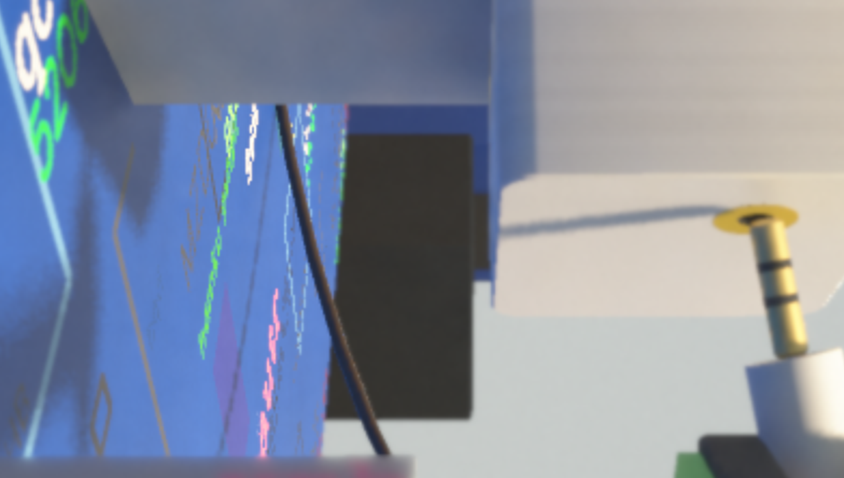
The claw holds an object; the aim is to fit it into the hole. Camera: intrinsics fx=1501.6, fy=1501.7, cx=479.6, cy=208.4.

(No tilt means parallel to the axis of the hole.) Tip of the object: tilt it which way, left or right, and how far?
7° to the right
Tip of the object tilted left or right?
Left
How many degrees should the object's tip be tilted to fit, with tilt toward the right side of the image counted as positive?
7°
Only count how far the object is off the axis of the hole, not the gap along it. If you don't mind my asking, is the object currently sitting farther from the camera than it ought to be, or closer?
closer
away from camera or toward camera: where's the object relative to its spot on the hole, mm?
toward camera, 4 mm
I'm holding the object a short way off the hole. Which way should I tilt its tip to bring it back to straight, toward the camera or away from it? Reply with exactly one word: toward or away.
away
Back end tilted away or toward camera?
away
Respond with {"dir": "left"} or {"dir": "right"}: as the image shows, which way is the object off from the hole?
{"dir": "right"}
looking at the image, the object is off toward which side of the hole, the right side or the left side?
the right side
